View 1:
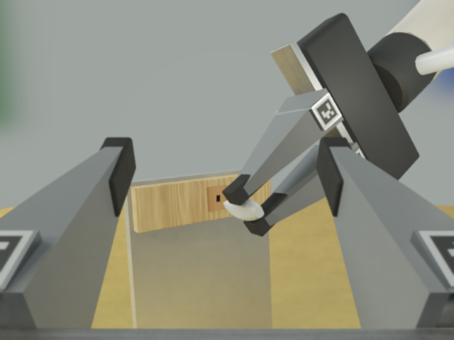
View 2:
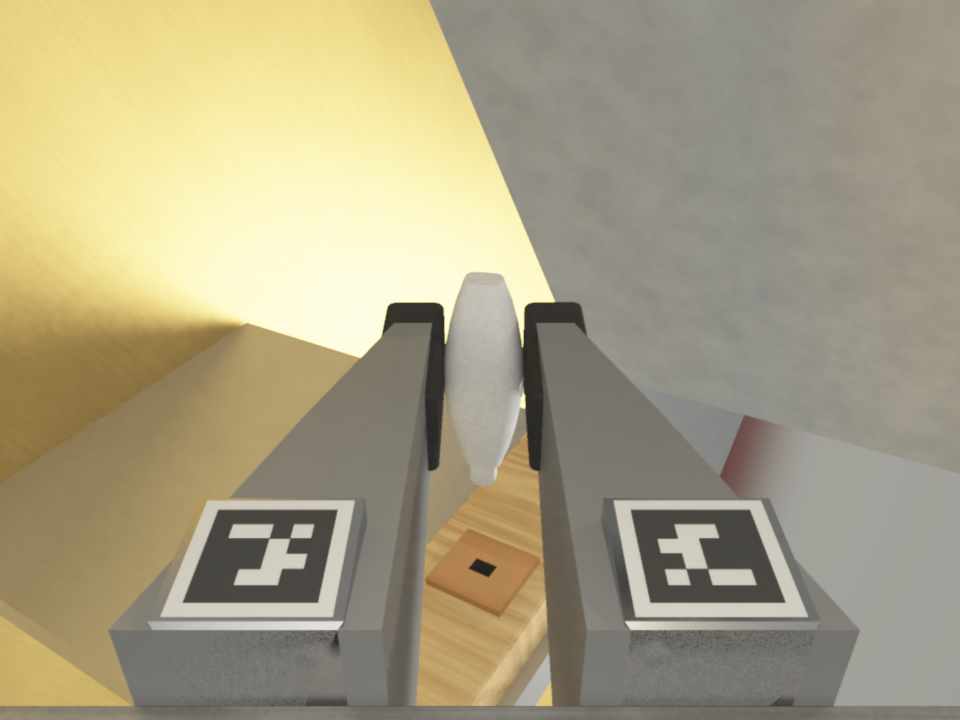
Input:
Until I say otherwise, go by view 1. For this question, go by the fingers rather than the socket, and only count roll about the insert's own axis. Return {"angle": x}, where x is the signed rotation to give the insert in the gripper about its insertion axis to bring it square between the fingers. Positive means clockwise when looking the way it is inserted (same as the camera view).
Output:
{"angle": -11}
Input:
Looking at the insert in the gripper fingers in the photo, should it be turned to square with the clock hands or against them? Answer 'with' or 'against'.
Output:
against
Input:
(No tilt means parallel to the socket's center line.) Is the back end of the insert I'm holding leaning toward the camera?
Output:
Yes.
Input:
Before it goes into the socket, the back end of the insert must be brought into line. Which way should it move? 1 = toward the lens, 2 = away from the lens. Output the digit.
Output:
2
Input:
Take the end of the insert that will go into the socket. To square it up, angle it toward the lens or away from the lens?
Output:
Toward the lens
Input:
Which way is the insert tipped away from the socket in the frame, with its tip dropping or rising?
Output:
dropping
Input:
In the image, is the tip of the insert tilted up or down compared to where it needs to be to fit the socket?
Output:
down
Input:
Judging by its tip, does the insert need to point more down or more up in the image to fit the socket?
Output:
up
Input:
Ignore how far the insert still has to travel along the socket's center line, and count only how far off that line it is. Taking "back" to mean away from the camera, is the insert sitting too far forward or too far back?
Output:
too far forward
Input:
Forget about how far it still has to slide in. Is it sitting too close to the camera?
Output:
Yes
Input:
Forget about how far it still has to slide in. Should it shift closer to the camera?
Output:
No
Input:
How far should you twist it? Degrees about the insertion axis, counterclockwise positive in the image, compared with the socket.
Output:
-22
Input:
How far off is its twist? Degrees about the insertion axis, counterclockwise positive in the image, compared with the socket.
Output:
+22
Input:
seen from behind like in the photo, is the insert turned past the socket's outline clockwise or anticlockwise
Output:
anticlockwise
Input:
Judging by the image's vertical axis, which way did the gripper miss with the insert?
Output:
Down
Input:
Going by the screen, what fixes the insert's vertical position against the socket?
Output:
Bring it higher
